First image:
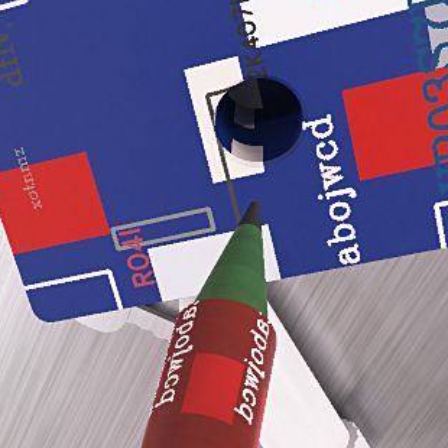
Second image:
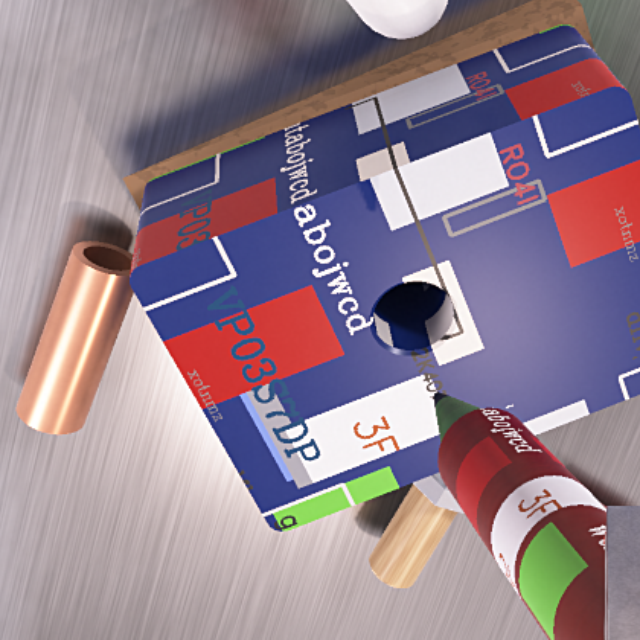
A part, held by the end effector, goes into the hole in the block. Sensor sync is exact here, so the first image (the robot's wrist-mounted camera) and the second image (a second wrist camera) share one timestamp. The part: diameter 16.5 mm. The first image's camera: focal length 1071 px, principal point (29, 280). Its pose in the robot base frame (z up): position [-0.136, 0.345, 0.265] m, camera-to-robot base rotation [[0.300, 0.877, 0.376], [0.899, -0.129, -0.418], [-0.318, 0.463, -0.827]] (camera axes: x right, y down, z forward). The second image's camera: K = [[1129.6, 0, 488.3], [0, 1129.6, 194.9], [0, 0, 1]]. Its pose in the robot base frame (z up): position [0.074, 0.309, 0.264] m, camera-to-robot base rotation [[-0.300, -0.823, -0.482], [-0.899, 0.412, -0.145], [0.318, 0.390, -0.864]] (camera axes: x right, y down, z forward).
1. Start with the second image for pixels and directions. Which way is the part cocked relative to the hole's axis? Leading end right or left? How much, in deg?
9 deg left
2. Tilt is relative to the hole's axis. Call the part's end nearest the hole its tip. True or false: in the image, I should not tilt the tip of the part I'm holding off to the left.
True
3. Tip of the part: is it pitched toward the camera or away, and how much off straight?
Away, 17°
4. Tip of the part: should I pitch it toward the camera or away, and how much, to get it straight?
Toward, 17°
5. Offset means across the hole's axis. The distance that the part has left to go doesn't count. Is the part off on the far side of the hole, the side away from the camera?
No
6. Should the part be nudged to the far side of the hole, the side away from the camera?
Yes
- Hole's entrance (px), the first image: (258, 122)
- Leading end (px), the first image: (255, 204)
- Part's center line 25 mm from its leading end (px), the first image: (233, 300)
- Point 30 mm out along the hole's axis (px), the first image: (257, 172)
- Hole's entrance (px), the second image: (414, 318)
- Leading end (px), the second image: (437, 395)
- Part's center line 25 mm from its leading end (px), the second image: (472, 439)
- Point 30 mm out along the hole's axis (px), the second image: (434, 398)
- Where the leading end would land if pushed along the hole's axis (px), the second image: (413, 302)
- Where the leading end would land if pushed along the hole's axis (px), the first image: (256, 141)
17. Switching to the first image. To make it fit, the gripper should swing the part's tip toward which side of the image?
Left
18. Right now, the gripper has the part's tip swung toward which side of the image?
Right
